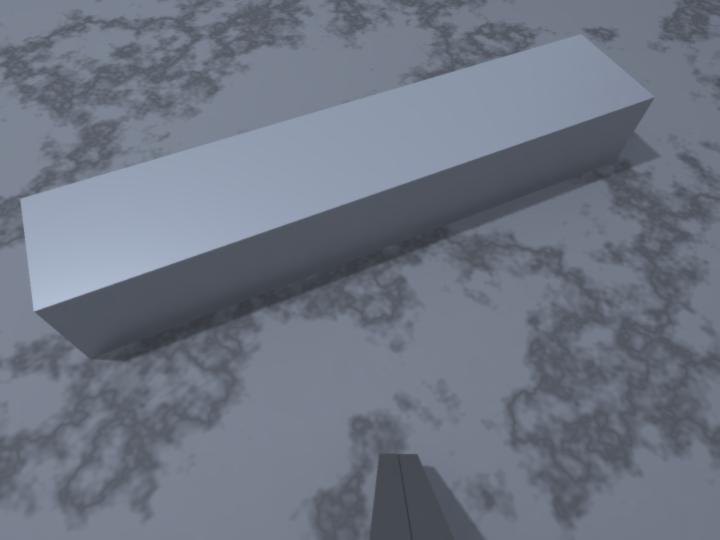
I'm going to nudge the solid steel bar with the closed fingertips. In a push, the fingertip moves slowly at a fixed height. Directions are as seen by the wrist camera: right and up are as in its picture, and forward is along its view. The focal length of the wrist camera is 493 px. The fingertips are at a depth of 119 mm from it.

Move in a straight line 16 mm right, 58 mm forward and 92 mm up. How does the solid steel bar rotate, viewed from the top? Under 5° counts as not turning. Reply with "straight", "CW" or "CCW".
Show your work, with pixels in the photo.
The push goes from [396, 472] to [430, 151].
In the photo, it goes mostly up.
The center of mass is at [364, 177]. Projected to the push's height, it's at [363, 195].
The push's line passes right of the center of mass.
Pushing up, right of the center of mass, turns it counterclockwise.
Answer: CCW
